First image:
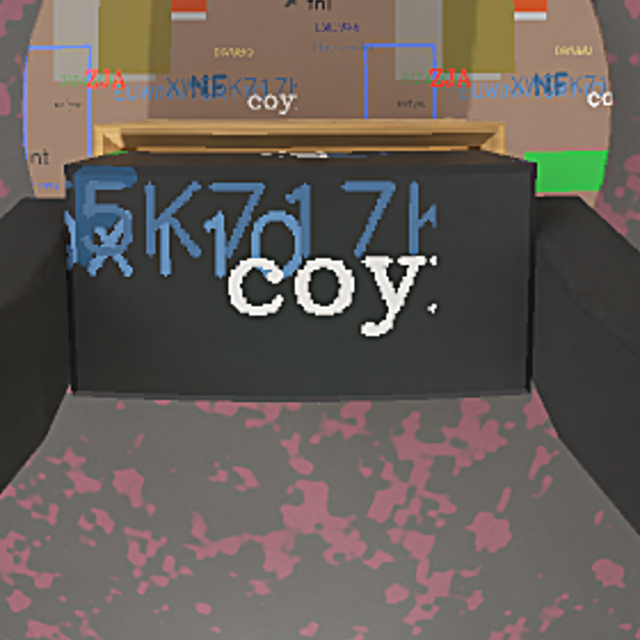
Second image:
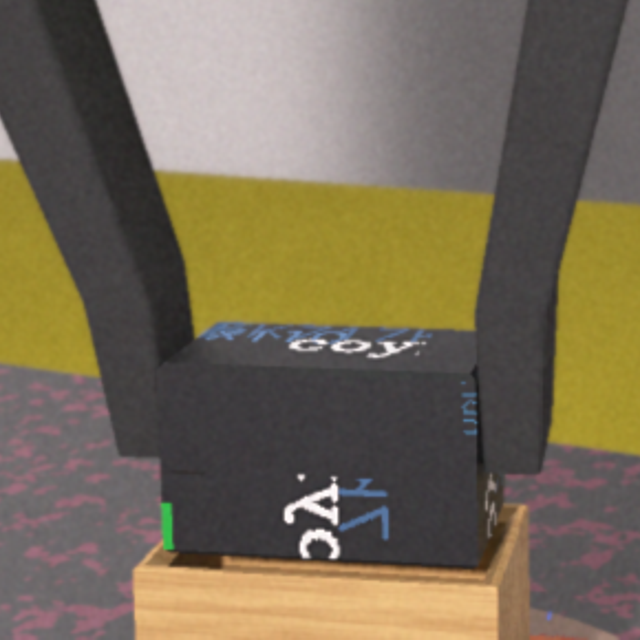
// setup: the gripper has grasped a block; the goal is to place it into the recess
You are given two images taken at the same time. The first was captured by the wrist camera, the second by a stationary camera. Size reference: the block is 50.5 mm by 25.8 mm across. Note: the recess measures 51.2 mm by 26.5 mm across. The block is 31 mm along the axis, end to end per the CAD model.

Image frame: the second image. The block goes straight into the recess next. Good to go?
Yes. It's lined up and straight, so slide it straight in.
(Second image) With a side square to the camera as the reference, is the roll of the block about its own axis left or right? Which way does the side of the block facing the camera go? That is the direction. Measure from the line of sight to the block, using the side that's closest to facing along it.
Left
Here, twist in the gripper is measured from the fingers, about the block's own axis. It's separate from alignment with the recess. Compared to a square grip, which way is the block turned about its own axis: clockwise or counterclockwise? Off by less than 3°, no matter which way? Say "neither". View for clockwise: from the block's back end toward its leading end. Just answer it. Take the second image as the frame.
neither
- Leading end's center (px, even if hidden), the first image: (300, 244)
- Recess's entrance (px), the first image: (300, 243)
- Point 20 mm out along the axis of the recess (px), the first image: (300, 268)
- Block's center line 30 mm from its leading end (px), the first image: (301, 286)
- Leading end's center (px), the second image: (340, 530)
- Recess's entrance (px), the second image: (340, 534)
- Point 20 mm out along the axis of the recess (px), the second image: (337, 417)
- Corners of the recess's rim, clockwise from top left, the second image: (219, 496), (506, 510), (479, 578), (160, 560)
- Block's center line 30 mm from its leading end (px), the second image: (336, 353)
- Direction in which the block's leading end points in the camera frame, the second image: [0.01, 0.99, 0.12]
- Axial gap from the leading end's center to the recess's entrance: 1 mm
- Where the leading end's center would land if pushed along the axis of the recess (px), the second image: (340, 534)
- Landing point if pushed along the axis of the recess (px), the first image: (300, 243)
